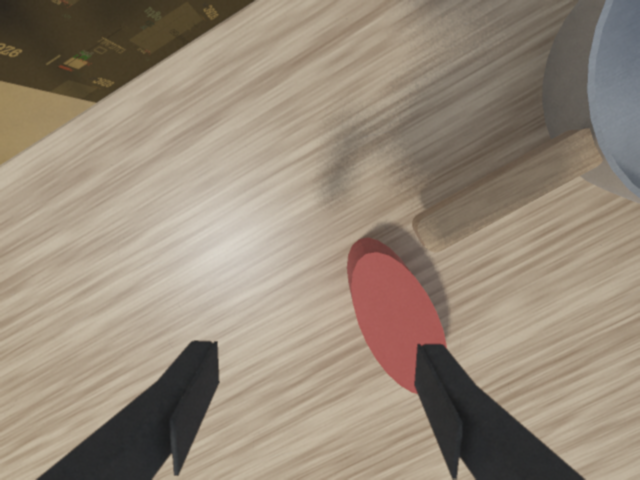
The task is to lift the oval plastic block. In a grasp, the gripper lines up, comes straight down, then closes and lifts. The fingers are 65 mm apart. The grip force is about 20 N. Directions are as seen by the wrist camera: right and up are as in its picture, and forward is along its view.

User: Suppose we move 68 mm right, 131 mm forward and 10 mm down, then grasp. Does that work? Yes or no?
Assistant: No
